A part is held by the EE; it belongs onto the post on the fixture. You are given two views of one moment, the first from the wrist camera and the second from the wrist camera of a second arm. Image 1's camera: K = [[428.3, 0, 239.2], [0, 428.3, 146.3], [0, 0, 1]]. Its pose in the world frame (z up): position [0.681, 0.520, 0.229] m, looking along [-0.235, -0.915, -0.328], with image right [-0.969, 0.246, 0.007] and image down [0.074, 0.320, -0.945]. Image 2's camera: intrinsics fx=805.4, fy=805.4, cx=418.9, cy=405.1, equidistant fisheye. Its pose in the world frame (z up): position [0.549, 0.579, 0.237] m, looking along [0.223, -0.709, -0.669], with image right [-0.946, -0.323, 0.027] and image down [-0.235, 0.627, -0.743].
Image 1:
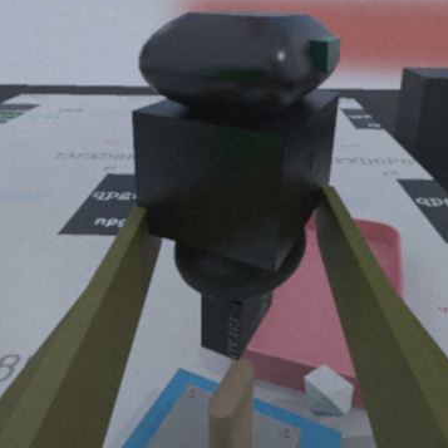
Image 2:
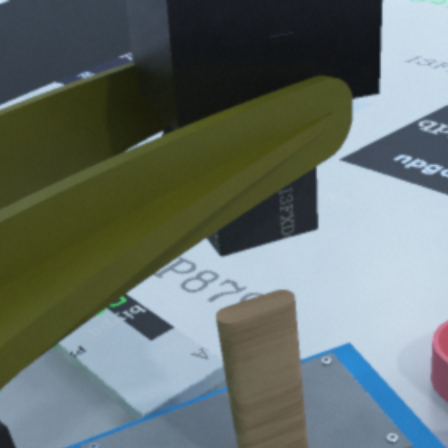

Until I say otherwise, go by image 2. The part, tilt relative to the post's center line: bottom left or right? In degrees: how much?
Left, 1°
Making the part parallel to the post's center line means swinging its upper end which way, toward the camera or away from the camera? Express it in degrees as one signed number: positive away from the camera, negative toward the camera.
1
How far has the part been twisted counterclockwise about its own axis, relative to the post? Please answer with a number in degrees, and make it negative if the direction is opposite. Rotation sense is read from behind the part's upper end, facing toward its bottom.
0
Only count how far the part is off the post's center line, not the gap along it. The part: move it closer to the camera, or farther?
Closer
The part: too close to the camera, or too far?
Too far
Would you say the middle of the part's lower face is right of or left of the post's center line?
Right
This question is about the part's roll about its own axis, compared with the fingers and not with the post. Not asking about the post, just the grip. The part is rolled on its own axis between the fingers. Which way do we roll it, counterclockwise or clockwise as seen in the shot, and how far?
Counterclockwise, 25°
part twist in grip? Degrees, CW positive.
+25°
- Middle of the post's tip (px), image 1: [232, 386]
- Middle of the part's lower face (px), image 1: [238, 323]
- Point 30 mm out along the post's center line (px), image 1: [232, 316]
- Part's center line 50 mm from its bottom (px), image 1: [244, 188]
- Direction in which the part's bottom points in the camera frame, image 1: [-0.04, 0.94, 0.33]
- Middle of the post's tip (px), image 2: [255, 305]
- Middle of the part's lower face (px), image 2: [261, 232]
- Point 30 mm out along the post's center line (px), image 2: [246, 217]
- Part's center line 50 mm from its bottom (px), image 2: [251, 64]
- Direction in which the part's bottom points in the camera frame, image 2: [-0.05, 0.73, 0.68]
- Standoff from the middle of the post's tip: 2.4 cm
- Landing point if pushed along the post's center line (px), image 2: [268, 302]
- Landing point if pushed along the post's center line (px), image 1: [238, 378]
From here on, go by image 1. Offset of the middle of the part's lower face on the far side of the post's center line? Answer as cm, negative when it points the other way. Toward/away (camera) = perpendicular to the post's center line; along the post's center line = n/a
0.3
